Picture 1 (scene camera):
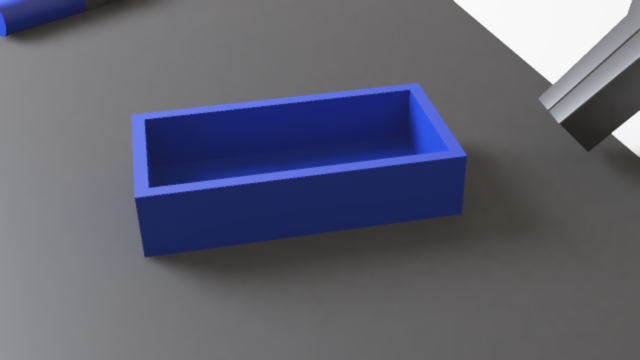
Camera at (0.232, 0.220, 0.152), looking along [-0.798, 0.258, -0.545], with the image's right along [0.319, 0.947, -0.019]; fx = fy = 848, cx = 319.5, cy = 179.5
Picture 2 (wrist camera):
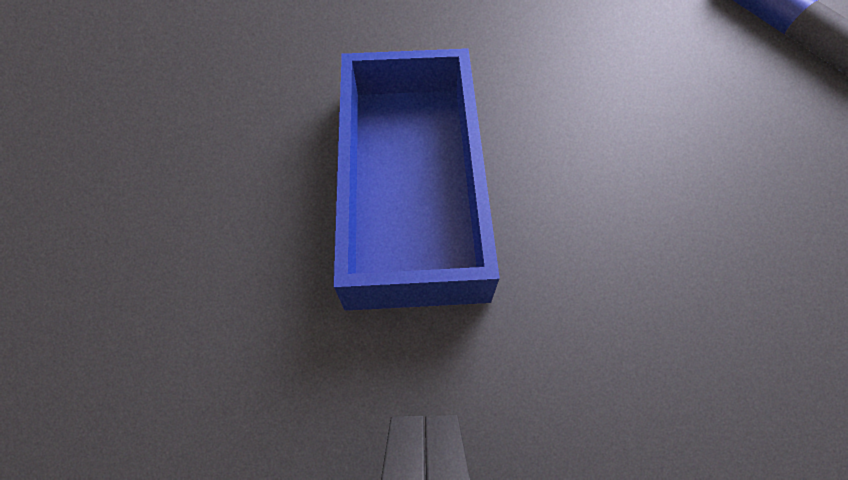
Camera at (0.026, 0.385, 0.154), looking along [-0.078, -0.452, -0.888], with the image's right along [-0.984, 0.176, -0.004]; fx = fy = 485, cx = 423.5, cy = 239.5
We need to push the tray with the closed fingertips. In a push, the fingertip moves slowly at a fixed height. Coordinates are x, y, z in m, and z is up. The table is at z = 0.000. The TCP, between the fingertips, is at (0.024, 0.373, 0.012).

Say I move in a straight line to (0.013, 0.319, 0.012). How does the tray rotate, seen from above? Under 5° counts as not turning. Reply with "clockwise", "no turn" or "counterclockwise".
no turn

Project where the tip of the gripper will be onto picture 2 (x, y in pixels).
(427, 256)

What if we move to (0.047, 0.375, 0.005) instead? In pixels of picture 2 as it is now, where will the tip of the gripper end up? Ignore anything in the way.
(343, 467)

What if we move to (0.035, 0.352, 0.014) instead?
(374, 370)
